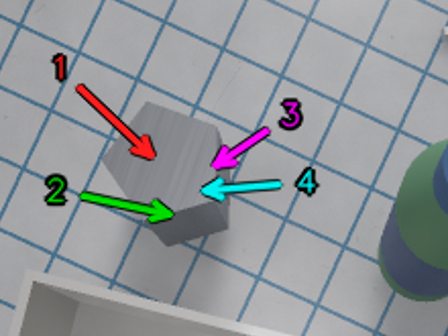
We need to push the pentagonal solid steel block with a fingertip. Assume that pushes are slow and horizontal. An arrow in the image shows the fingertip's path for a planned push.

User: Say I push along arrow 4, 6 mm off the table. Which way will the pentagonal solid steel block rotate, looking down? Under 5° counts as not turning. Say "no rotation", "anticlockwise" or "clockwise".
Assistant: no rotation
